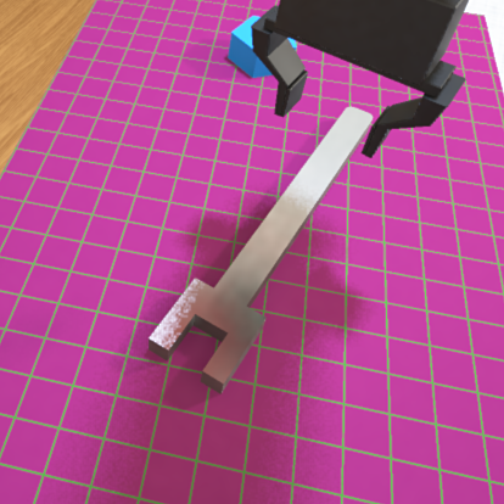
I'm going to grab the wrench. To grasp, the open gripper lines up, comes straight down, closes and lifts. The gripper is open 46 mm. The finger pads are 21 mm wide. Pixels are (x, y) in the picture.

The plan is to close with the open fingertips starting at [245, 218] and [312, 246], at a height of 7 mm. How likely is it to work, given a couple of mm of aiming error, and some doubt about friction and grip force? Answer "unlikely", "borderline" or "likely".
likely
